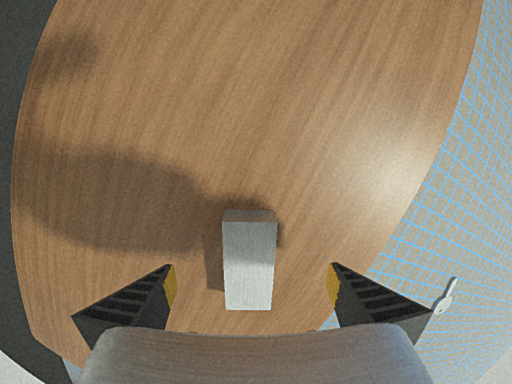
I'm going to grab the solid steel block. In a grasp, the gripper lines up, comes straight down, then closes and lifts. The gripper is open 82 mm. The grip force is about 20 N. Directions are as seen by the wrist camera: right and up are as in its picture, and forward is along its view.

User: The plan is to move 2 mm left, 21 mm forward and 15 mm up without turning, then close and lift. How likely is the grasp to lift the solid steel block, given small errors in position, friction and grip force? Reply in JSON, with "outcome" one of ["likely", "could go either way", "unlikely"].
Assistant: {"outcome": "likely"}

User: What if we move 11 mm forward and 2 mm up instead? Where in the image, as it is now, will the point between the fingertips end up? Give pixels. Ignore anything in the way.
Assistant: [251, 269]

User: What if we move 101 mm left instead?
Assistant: [90, 265]
